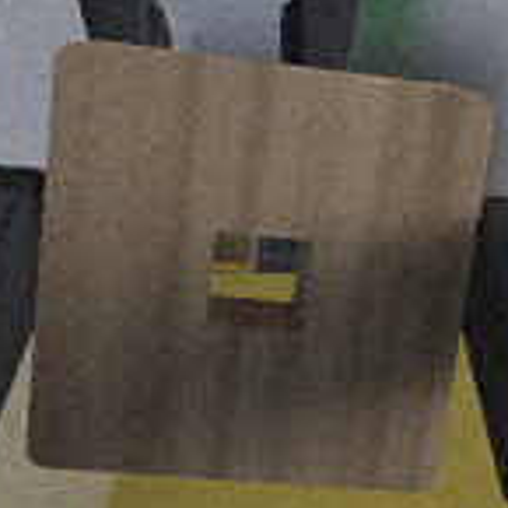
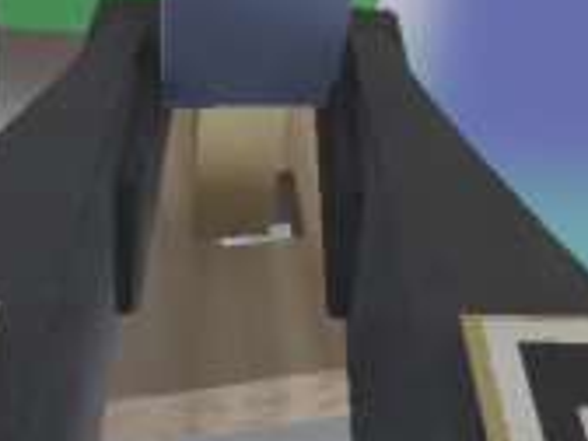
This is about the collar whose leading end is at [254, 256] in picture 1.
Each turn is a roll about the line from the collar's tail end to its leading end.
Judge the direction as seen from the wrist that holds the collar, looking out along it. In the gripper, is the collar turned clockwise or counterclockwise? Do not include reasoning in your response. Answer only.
clockwise
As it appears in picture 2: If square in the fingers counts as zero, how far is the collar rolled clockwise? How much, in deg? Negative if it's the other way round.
-3
